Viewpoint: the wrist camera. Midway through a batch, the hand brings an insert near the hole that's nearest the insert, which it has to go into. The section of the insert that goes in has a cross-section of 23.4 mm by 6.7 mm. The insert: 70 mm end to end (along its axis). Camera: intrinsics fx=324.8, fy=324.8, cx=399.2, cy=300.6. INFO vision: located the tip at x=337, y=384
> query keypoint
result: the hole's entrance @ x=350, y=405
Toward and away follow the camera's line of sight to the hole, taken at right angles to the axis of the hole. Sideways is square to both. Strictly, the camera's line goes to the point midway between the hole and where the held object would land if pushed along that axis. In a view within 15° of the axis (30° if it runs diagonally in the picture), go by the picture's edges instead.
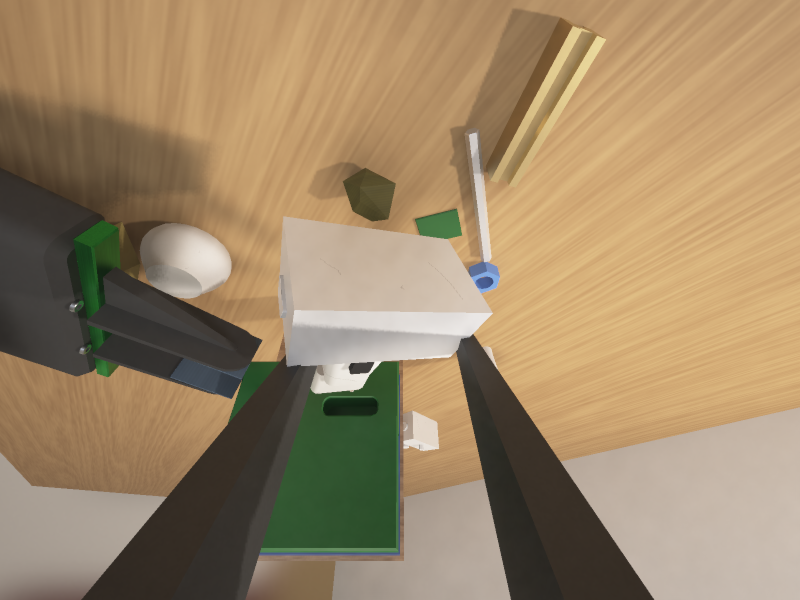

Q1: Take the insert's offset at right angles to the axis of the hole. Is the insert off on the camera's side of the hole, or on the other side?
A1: the other side

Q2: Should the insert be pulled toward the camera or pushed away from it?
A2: pulled

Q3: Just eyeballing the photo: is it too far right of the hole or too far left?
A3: It's too far left.

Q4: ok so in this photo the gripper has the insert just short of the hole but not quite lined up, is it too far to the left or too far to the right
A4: too far to the left

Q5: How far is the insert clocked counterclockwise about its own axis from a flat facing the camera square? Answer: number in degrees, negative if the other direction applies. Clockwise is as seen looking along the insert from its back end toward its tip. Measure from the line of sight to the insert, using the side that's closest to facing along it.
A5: 31

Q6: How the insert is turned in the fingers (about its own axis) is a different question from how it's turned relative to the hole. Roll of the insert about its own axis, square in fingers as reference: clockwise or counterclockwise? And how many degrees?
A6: counterclockwise, 18°

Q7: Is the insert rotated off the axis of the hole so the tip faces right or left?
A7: left

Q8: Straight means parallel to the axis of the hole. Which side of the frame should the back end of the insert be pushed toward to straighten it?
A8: Left

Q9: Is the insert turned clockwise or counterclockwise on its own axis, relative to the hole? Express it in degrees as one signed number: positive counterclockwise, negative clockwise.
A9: 17

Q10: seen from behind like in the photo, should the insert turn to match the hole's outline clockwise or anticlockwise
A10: clockwise

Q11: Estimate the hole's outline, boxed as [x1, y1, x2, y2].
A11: [323, 396, 377, 415]

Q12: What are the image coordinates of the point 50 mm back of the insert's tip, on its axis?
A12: x=370, y=309

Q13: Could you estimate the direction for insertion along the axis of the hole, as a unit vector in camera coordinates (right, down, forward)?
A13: [0.00, 0.63, 0.78]

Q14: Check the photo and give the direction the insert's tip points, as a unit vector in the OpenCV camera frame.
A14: [-0.35, 0.67, 0.65]

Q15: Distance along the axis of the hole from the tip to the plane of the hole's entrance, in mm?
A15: 15 mm

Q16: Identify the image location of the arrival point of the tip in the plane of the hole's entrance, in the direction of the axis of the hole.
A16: x=341, y=398

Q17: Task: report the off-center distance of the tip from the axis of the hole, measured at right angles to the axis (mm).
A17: 6 mm
